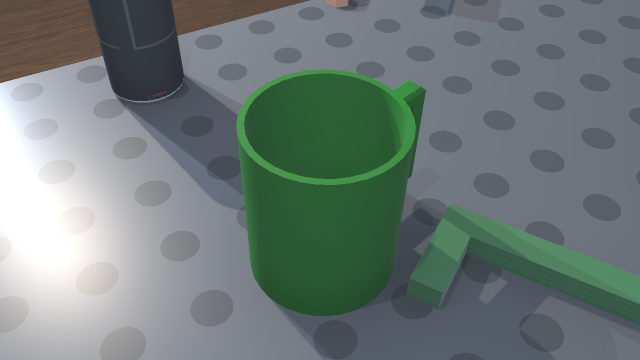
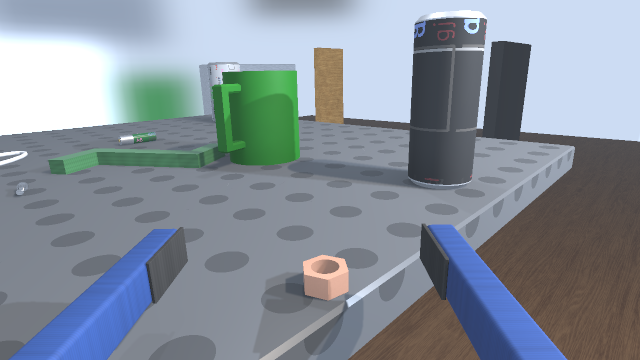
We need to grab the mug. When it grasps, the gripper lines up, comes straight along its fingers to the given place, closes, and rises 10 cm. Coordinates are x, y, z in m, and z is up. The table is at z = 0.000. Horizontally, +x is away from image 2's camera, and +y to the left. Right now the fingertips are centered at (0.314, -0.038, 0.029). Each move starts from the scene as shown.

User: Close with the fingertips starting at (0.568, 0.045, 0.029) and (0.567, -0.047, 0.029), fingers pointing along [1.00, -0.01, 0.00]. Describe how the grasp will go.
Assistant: A finger hits the mug on the way in.

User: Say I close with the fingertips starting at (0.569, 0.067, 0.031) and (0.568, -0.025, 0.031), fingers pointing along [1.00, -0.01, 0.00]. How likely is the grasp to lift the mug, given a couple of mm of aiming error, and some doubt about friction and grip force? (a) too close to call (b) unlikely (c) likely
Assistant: c
